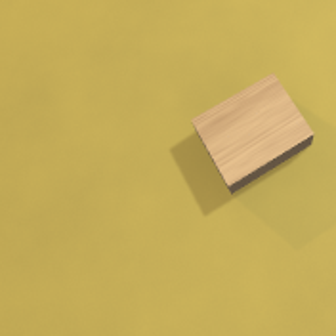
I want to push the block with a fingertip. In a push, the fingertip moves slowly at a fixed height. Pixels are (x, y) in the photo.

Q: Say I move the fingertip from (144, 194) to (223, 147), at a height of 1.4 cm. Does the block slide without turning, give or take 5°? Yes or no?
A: Yes
